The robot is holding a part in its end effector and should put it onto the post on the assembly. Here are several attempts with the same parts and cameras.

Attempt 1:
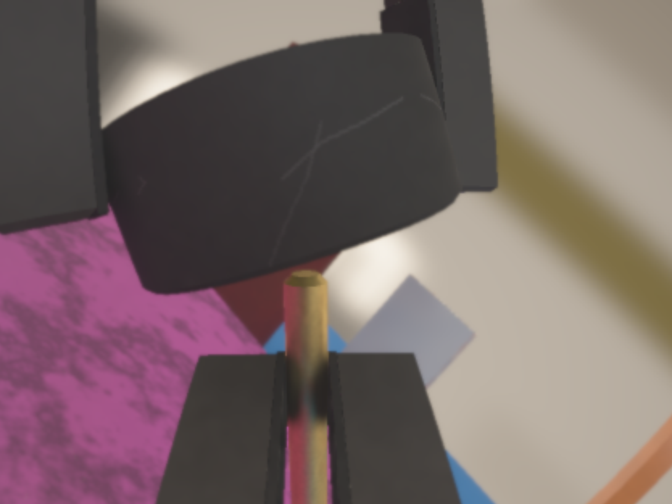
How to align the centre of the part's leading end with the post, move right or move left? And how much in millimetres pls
right, 0.5 mm
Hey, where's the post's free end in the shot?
[305, 273]
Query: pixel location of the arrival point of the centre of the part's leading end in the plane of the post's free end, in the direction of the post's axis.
[301, 275]
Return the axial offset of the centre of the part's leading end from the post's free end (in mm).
5.6 mm

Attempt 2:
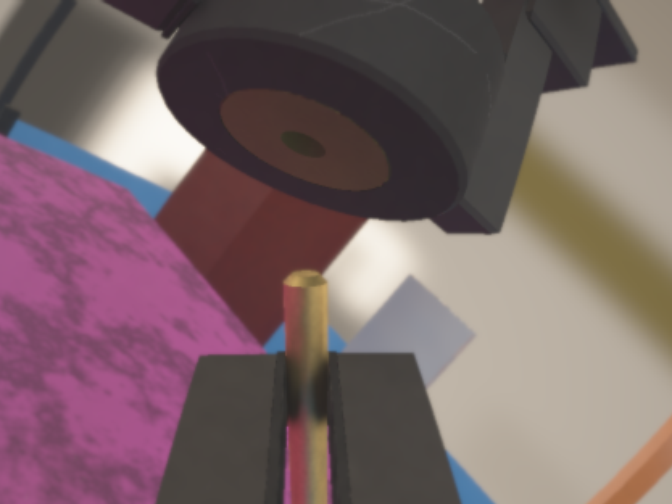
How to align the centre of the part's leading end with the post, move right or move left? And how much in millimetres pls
0.0 mm
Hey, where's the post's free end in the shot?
[305, 273]
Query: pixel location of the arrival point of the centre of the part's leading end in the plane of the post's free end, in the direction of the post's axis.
[305, 273]
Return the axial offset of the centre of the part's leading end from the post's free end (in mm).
16.5 mm

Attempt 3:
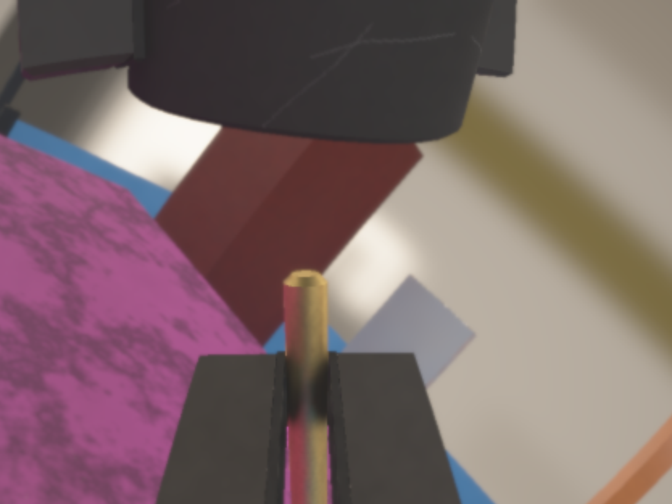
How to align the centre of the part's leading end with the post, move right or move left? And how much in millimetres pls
right, 0.7 mm
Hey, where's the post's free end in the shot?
[305, 273]
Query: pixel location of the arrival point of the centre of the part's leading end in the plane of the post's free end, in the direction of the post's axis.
[300, 272]
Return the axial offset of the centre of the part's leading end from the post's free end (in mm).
23.4 mm

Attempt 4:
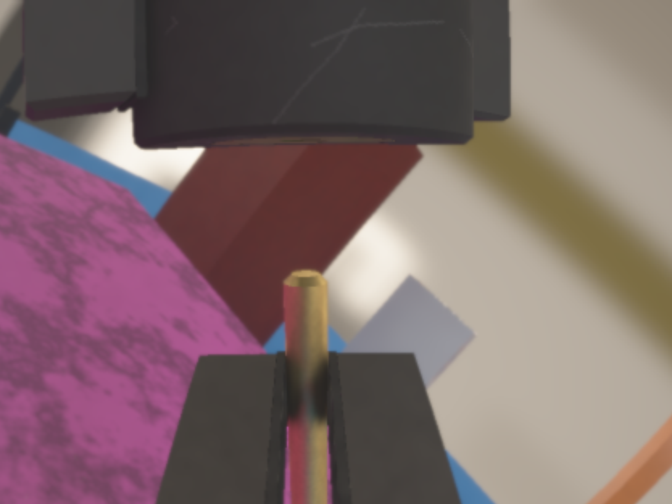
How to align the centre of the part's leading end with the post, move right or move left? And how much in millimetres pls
0.0 mm
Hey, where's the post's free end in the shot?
[305, 273]
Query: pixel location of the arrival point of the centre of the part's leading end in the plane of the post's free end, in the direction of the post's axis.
[305, 273]
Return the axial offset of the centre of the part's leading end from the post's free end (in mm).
17.1 mm

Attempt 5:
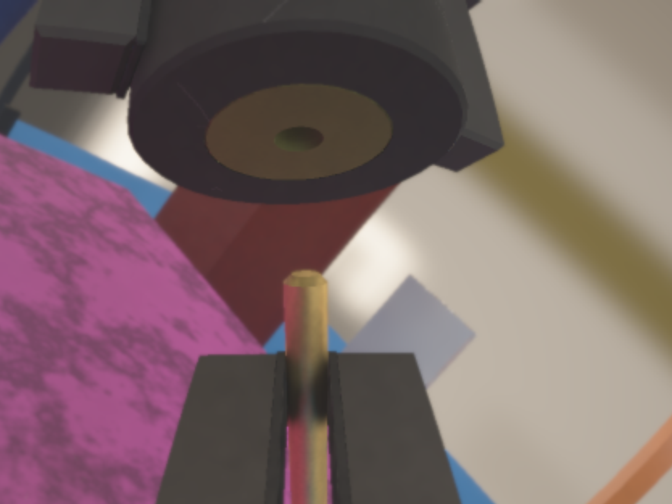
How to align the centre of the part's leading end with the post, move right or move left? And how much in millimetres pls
right, 0.5 mm
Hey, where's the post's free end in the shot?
[305, 273]
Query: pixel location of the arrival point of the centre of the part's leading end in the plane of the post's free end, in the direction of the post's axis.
[301, 275]
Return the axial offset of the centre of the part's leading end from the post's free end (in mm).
17.2 mm

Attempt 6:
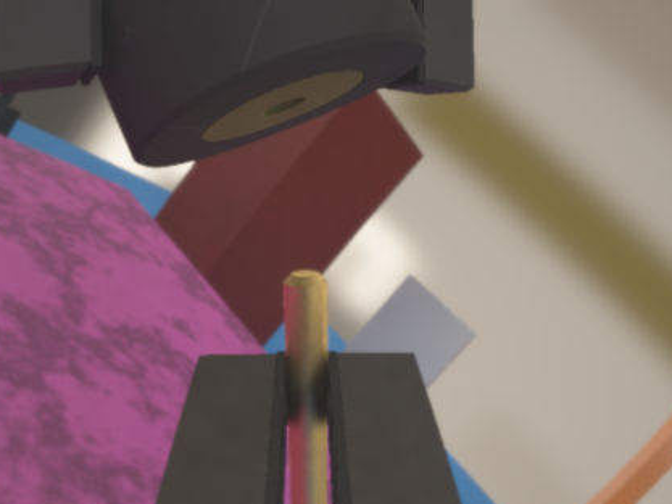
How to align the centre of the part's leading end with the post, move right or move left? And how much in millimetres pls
right, 2.3 mm
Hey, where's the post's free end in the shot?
[305, 273]
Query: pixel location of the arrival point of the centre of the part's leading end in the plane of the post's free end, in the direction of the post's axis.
[287, 267]
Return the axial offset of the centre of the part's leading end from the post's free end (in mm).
21.8 mm

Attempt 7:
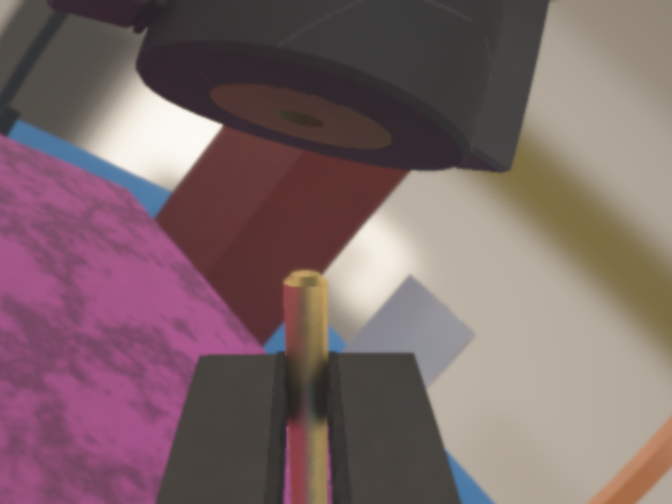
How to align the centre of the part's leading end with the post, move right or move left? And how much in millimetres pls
right, 0.3 mm
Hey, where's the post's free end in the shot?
[305, 273]
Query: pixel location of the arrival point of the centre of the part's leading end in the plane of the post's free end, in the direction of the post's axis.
[302, 276]
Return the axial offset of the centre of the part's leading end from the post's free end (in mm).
19.7 mm

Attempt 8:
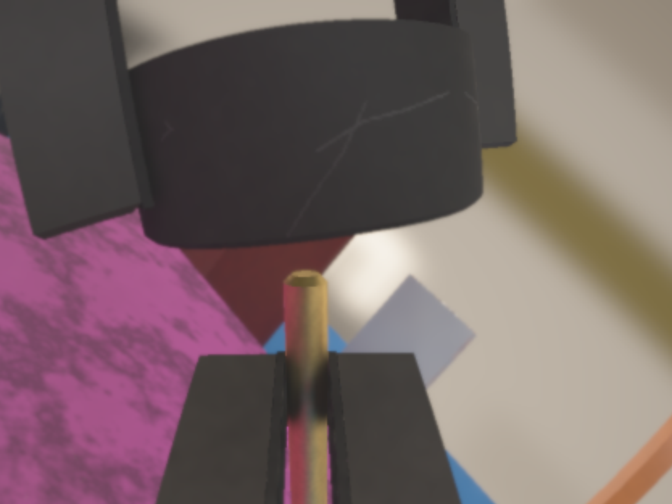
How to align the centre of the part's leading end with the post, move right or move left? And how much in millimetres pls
left, 1.0 mm
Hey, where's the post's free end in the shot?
[305, 273]
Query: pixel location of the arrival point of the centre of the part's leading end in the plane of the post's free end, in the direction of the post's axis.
[313, 276]
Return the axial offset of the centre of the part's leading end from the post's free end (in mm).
9.1 mm
